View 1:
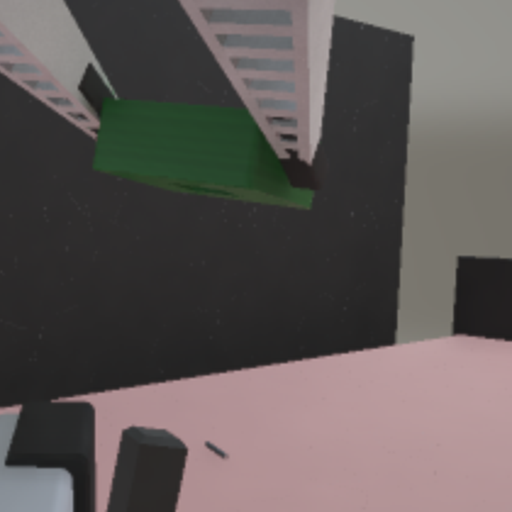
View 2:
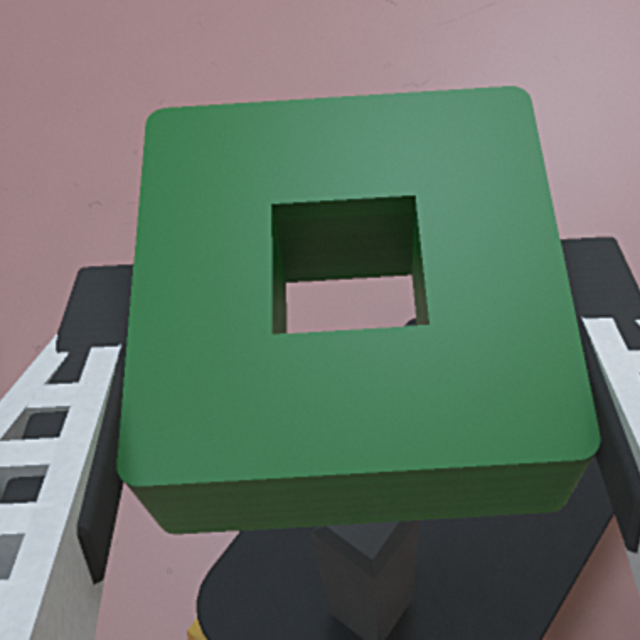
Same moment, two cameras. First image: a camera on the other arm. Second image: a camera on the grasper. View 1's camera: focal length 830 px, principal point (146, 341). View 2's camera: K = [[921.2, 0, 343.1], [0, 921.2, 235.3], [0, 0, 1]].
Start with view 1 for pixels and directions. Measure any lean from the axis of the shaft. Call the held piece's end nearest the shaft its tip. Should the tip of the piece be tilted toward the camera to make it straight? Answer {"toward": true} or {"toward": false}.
{"toward": true}
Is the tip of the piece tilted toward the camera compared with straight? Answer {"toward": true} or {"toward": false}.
{"toward": false}
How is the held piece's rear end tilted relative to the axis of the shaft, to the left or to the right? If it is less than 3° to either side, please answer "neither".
neither
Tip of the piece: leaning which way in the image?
Right
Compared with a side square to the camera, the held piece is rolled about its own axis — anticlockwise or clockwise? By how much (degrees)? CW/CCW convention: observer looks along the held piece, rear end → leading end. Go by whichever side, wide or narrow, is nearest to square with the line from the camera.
Clockwise, 26°
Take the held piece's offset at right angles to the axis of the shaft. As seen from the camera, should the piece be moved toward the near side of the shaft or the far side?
near
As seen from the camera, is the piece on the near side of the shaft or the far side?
far
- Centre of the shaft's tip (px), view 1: (156, 432)
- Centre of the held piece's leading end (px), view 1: (205, 190)
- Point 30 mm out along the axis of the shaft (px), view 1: (178, 323)
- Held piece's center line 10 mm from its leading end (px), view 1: (211, 152)
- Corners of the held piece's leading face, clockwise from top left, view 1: (89, 168), (249, 189), (312, 210), (171, 190)
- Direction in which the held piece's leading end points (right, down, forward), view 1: [-0.16, 0.98, 0.13]
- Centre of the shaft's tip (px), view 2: (365, 519)
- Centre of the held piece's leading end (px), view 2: (352, 336)
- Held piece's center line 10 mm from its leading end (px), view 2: (349, 297)
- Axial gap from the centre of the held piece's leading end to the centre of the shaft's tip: 66.1 mm
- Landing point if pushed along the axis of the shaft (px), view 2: (363, 514)
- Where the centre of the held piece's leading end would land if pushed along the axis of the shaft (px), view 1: (156, 431)
